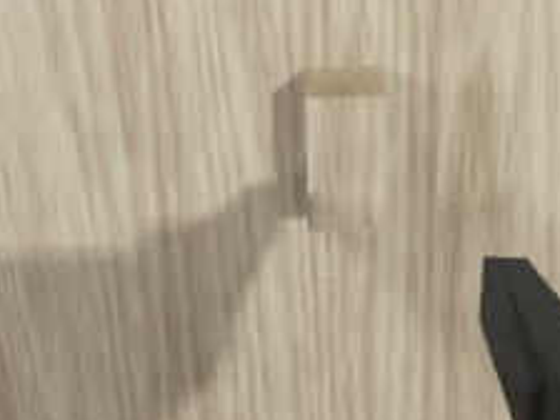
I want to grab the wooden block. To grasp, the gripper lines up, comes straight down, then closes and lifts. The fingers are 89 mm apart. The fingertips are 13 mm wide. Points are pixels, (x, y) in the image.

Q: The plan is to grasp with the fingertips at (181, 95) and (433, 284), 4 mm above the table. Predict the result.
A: A finger catches its edge, and pushes it aside.
